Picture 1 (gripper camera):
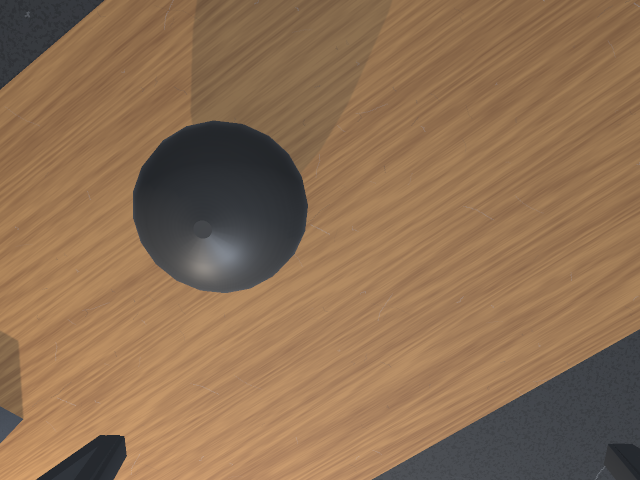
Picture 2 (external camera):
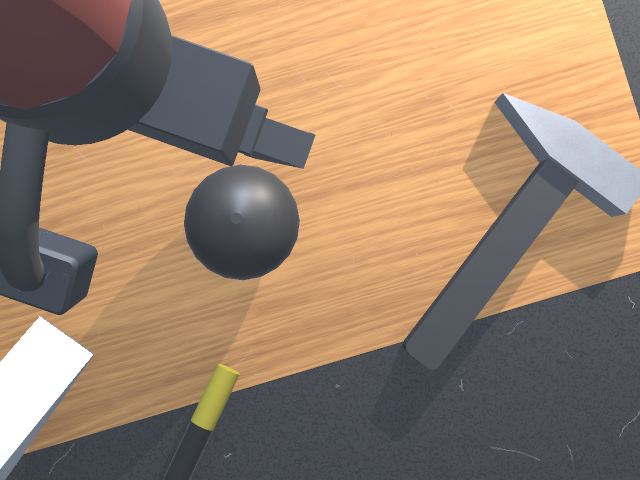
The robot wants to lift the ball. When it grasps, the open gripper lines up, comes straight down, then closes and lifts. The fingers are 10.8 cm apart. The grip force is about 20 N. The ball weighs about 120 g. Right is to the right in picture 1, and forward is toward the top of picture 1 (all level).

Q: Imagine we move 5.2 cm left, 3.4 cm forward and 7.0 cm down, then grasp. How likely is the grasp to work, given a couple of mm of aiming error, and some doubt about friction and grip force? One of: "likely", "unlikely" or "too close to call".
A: unlikely

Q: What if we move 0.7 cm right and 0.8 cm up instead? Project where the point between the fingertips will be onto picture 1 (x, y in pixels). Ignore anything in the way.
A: [403, 476]
